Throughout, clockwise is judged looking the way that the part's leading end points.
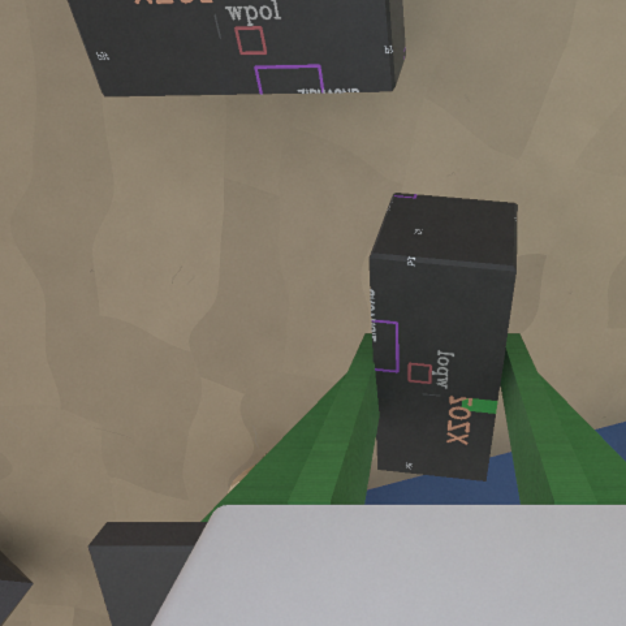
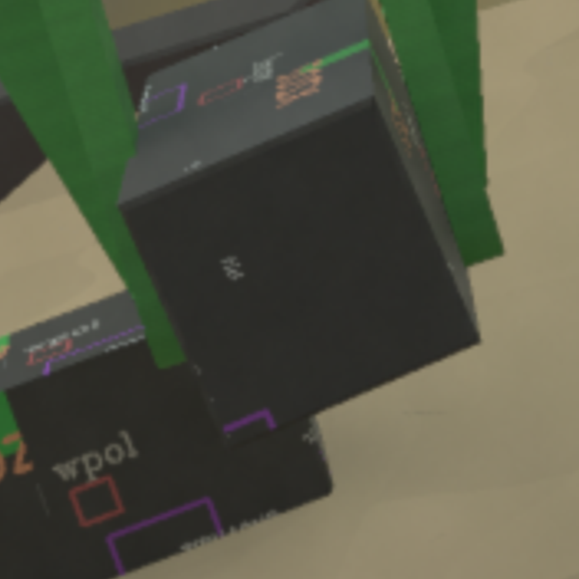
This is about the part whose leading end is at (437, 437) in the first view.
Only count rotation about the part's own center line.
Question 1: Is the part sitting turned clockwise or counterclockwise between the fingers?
clockwise
